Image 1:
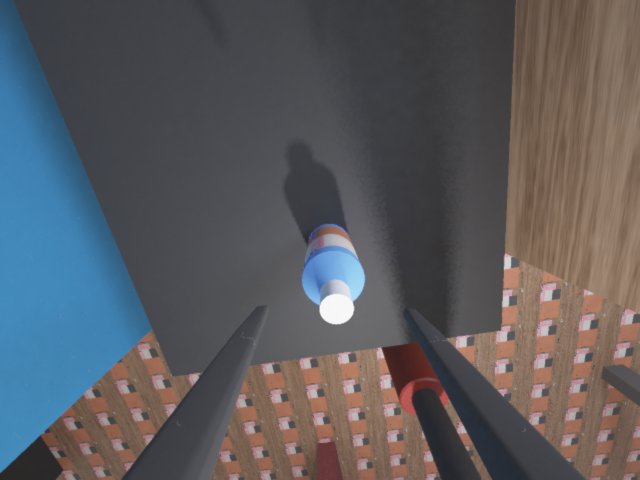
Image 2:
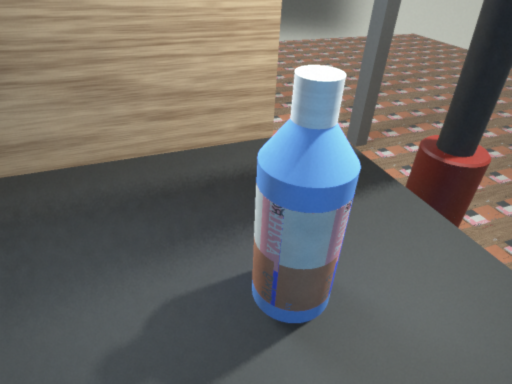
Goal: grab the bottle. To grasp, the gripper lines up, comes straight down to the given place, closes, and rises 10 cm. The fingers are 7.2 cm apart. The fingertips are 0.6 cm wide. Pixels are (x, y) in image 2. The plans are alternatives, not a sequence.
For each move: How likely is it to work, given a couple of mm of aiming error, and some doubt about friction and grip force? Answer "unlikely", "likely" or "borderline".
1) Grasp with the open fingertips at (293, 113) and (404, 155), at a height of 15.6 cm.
borderline
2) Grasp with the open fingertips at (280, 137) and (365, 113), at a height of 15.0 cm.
likely
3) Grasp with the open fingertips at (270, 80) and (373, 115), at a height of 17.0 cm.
likely
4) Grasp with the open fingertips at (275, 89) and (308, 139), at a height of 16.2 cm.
unlikely
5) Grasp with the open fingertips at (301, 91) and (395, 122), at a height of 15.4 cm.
unlikely
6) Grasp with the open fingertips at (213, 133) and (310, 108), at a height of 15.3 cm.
unlikely
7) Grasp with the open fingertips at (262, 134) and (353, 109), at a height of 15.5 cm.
likely
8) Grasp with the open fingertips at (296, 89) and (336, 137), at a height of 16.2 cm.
likely
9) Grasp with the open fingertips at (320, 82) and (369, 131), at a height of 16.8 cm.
unlikely
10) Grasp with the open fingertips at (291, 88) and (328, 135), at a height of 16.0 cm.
likely
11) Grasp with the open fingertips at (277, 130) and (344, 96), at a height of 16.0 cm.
likely
